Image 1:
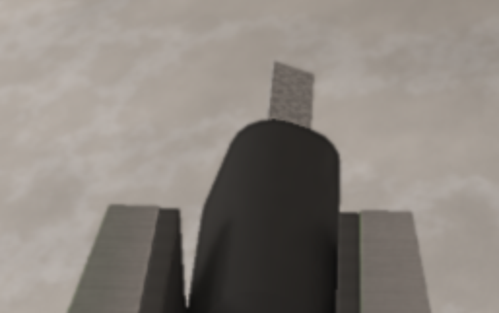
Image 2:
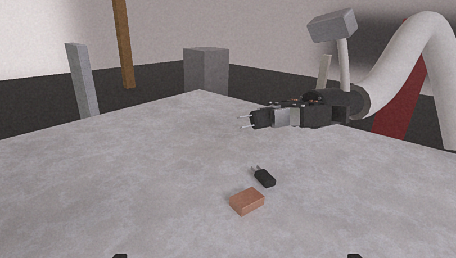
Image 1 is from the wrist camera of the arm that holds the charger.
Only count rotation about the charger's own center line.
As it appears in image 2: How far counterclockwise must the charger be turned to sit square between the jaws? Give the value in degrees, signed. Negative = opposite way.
-20
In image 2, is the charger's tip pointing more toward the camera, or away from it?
Toward
